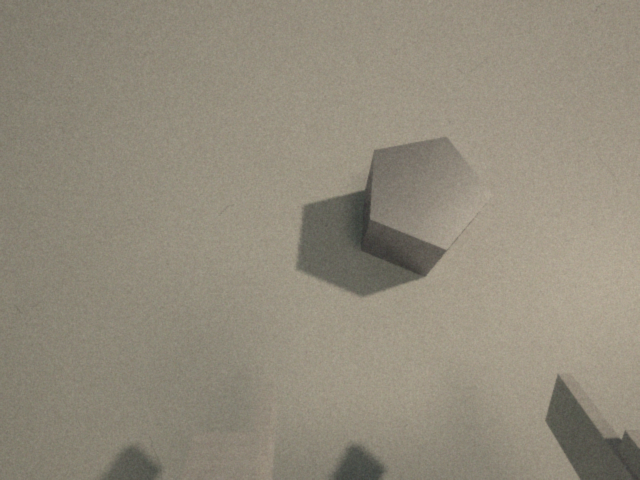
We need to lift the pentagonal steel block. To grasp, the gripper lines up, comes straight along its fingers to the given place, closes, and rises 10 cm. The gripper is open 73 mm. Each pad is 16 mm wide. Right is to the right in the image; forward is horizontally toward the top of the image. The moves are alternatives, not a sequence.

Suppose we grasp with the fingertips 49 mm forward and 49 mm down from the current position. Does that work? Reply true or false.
false

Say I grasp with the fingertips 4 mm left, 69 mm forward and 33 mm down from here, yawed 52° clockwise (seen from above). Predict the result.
It slips out as the fingers close.

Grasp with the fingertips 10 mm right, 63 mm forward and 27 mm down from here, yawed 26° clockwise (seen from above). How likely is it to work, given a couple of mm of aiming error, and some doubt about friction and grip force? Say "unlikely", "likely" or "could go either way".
could go either way

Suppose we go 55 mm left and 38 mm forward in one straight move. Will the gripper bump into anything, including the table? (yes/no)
no

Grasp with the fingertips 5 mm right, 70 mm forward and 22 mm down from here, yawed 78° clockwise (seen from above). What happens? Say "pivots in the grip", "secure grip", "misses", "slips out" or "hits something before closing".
slips out

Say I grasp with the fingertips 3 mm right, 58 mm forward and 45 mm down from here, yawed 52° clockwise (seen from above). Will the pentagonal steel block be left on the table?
Yes
